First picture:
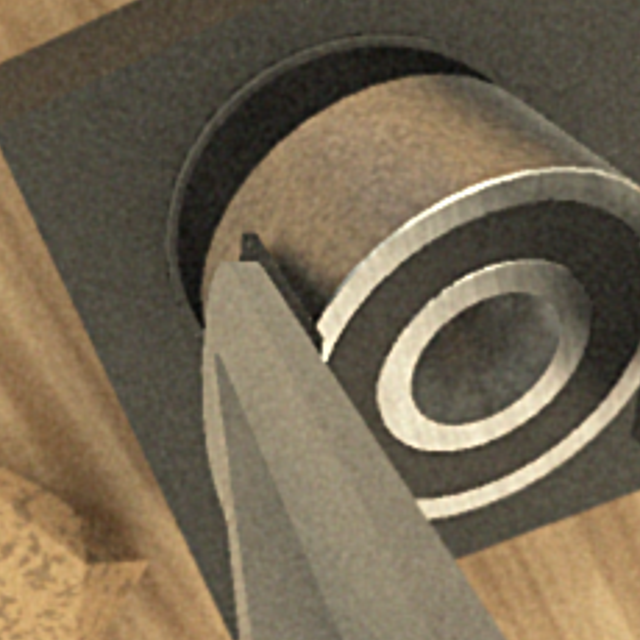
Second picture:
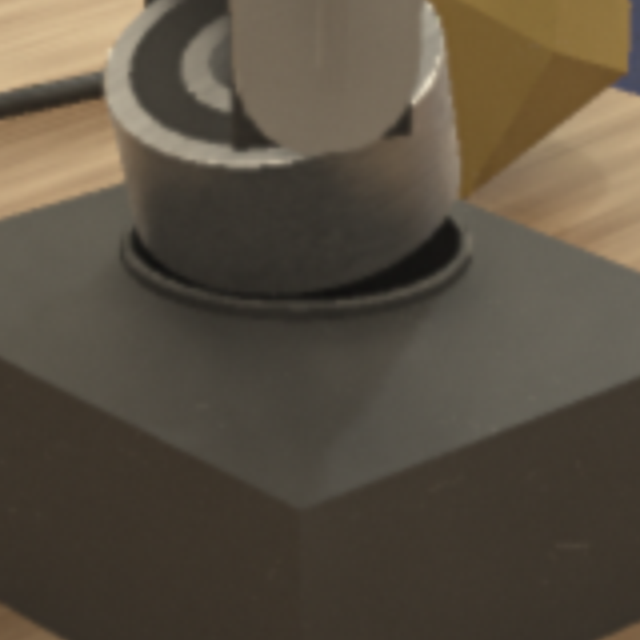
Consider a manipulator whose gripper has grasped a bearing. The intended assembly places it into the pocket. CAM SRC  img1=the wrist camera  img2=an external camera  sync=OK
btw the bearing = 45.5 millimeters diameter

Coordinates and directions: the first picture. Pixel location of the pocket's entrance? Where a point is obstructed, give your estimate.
(362, 232)
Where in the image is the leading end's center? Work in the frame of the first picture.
(381, 253)
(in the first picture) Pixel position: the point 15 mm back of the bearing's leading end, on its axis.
(448, 323)
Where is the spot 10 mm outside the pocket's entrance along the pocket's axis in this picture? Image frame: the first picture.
(386, 259)
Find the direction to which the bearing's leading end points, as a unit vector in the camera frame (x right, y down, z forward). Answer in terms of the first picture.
[-0.25, -0.56, 0.79]
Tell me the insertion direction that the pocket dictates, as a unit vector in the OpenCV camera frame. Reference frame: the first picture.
[0.00, -0.38, 0.92]
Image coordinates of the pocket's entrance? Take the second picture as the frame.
(296, 237)
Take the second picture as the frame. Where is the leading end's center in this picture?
(296, 186)
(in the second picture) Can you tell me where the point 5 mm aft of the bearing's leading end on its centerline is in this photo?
(291, 157)
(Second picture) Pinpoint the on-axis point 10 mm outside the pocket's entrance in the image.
(296, 169)
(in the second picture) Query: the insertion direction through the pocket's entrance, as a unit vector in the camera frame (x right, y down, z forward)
[-0.03, 0.89, 0.45]
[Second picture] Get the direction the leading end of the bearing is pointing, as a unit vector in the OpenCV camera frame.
[0.10, 0.70, 0.70]
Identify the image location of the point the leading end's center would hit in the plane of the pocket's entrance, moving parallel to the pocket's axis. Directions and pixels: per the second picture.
(296, 237)
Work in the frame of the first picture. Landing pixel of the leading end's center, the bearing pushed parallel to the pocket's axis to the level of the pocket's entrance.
(363, 233)
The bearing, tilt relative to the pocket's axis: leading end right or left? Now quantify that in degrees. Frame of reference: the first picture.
14° left
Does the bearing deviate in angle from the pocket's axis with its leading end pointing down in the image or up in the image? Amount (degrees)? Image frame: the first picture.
12° up
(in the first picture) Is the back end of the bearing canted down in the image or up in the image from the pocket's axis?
down
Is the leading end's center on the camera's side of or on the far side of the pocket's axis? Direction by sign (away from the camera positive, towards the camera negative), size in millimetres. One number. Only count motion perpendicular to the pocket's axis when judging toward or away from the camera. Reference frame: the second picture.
-0.2
